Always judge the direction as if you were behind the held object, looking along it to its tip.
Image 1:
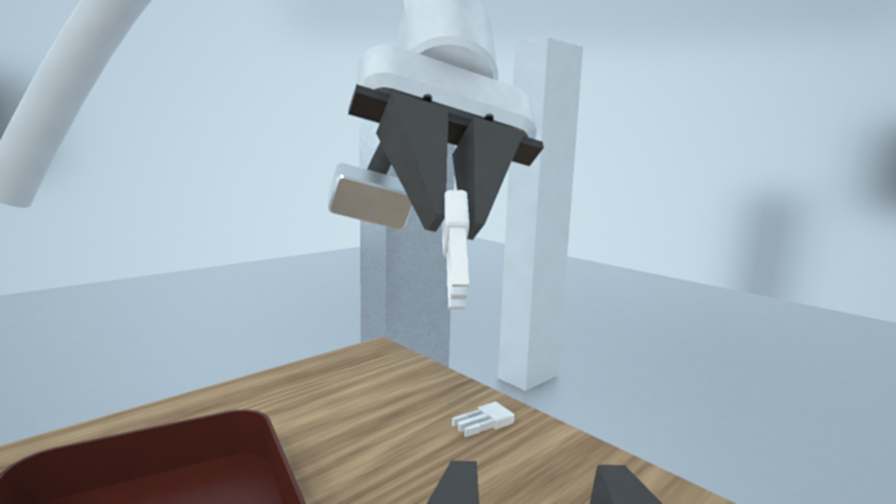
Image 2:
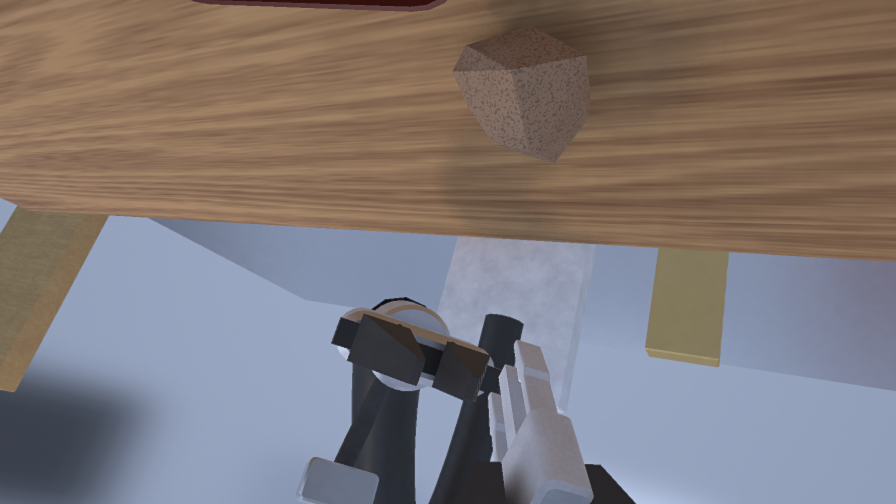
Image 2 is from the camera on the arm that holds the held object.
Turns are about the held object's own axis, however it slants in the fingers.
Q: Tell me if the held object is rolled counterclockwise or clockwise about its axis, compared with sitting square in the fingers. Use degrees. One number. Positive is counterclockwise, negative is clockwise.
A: -19
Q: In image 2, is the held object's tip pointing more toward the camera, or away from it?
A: Away
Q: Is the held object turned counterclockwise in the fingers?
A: No
